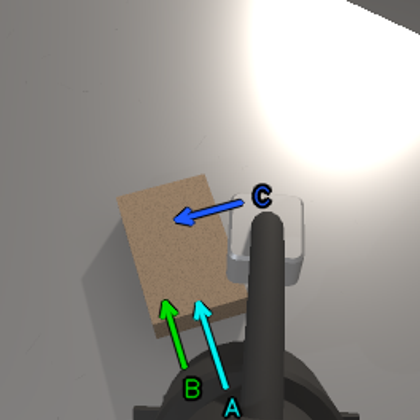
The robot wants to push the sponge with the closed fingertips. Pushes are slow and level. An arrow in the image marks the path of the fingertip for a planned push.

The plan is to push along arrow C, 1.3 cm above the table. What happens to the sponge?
It slides, and turns counterclockwise by about 30° (seen from above).
